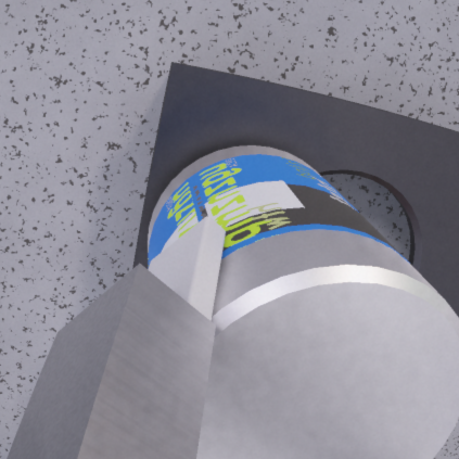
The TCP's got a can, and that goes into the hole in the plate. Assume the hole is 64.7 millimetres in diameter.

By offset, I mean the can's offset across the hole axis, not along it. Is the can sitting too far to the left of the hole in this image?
Yes

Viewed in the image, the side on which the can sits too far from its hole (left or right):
Left

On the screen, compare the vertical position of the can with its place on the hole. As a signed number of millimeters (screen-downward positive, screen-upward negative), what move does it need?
+13.7 mm

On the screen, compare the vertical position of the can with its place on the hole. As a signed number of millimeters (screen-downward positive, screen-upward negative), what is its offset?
-13.7 mm

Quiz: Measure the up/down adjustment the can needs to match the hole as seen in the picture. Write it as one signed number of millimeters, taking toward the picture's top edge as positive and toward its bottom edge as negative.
-13.7 mm
